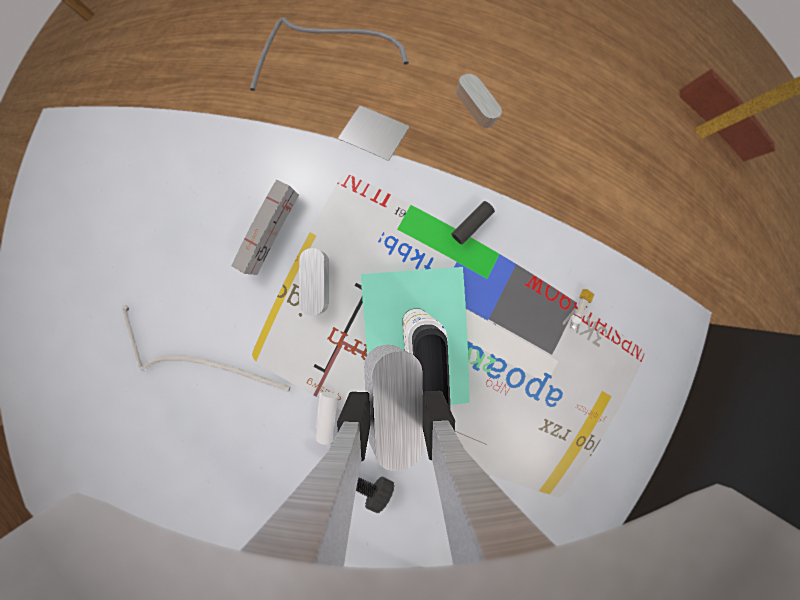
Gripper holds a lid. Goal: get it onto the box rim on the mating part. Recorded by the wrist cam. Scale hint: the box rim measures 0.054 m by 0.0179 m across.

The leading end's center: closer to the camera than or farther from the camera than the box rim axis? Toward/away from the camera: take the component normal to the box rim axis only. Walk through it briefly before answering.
Leading end at (387, 400), box rim at (432, 377)
Gap along the axis ≈ 9.7 mm
Pushed straight on, it lands at (387, 394)
Its miss has a component of 9.5 px farther from the camera
Scale that way ≈ 1.75 px/mm
Offset = 9.5 / 1.75 = 5.4 mm
Final answer: Farther
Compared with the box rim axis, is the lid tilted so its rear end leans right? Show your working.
Leading end at (387, 400)
20 mm back along its center line: (398, 414)
If it were straight, that would be at (386, 415)
The difference has a component of 11.4 px right
At about 2.21 px/mm, that's 11.4 / 2.21 = 5.2 mm
Its rear end leans asin(5.2 / 20) = 15° that way, so its leading end points left
Final answer: Yes
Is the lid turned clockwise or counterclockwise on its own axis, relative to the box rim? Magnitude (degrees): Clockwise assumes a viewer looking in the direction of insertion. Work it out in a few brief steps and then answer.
Across its leading end, its midline runs from (365, 402) to (408, 398)
Matched to the box rim, that would run from (365, 404) to (408, 397)
So it's rolled about 3° clockwise
Final answer: 3° clockwise
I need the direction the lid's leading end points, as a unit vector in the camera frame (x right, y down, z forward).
[-0.27, -0.01, 0.96]
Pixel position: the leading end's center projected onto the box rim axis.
(435, 383)
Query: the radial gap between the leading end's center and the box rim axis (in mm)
25.8
